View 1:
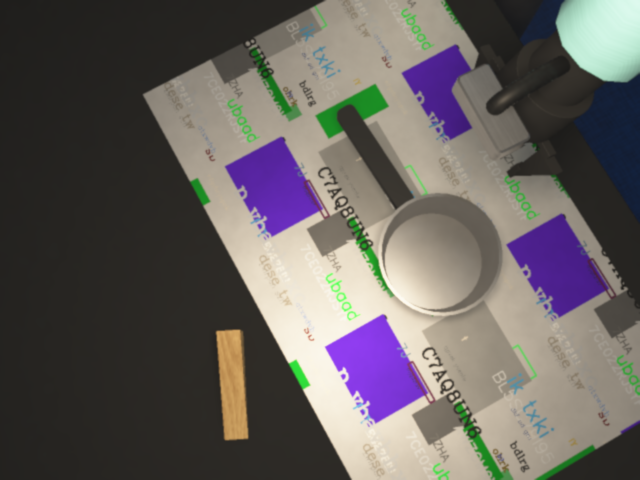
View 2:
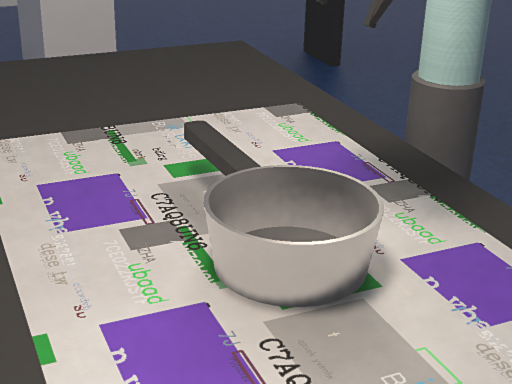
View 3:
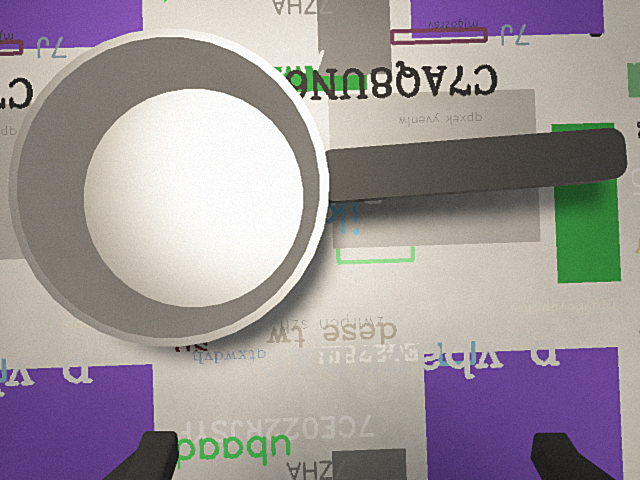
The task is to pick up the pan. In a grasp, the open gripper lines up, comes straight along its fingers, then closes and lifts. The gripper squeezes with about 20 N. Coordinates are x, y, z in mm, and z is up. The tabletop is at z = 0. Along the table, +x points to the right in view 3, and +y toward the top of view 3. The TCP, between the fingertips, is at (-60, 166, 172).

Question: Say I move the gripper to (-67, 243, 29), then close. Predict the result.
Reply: A finger hits the pan on the way in.
